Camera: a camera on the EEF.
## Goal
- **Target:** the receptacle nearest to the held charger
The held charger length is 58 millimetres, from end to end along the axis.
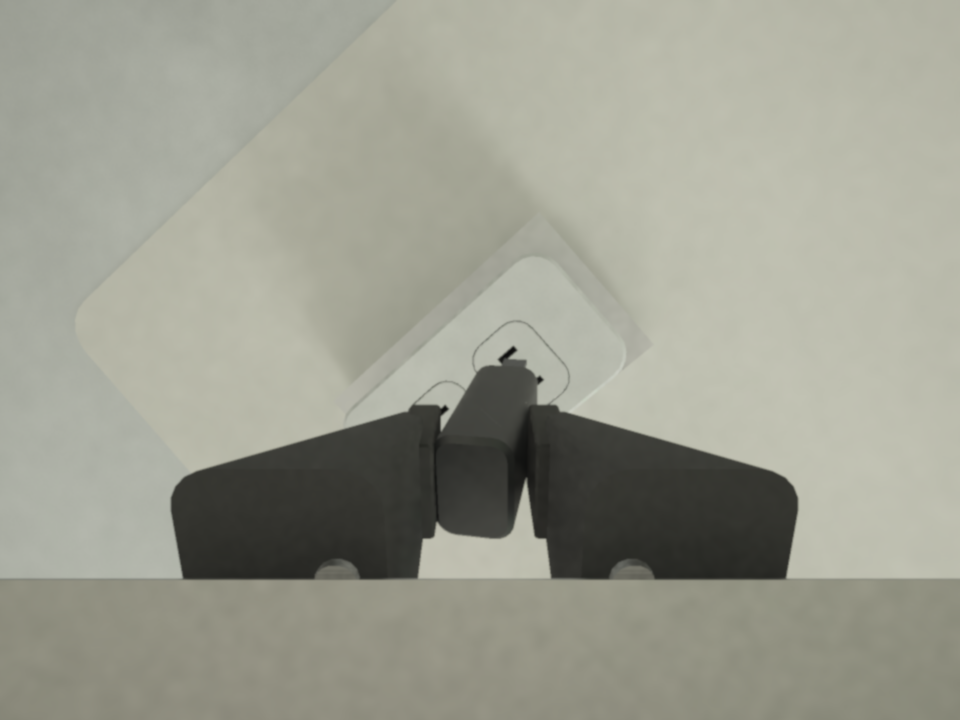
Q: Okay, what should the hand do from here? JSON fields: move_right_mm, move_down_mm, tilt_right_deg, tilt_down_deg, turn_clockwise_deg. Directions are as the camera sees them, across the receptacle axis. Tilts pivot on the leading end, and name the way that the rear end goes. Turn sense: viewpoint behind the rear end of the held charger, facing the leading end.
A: {"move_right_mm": 0.7, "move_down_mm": 0.2, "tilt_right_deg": 6, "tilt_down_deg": -9, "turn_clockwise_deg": -42}
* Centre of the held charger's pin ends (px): (515, 382)
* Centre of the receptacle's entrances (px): (520, 369)
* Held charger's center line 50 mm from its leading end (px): (480, 471)
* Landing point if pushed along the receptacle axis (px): (518, 369)
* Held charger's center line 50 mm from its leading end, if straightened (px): (505, 437)
